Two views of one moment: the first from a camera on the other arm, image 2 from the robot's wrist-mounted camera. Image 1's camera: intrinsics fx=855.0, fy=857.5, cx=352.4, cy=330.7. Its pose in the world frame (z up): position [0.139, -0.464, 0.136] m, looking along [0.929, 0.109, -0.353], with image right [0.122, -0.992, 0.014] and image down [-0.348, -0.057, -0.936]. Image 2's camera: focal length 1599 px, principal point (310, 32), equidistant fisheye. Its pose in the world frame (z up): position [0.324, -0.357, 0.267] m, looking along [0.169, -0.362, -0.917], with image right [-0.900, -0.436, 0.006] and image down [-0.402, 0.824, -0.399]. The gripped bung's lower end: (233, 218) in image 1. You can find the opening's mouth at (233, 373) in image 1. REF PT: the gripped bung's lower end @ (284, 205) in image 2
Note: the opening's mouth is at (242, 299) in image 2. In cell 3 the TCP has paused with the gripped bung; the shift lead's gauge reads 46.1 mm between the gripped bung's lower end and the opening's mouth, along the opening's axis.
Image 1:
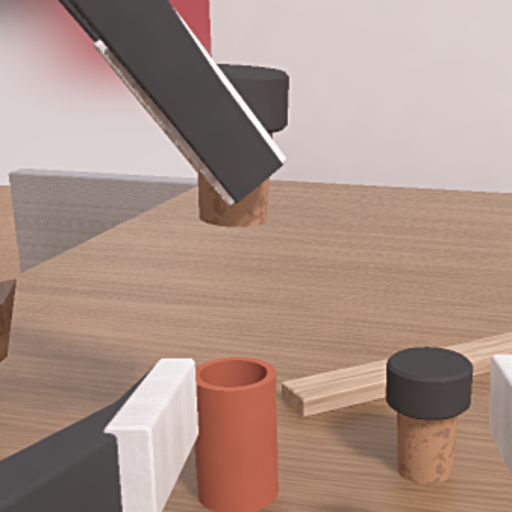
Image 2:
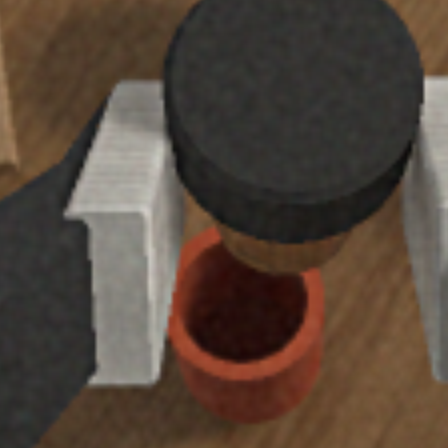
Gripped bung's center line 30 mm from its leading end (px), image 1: (235, 98)
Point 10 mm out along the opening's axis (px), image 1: (232, 340)
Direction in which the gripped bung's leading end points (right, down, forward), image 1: [-0.07, 0.93, 0.37]
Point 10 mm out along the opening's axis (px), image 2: (239, 282)
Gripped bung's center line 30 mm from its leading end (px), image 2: (291, 105)
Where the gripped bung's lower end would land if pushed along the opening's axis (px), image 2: (287, 299)
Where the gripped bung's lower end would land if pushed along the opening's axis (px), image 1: (238, 382)
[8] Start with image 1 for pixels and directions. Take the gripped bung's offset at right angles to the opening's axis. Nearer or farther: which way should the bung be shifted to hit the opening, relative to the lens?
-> Farther
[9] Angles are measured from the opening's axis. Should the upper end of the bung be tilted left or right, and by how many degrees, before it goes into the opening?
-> Left, 3 degrees
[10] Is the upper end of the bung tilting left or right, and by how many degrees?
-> Right, 3 degrees
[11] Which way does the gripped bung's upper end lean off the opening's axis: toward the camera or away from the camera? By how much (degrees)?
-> Toward, 1 deg
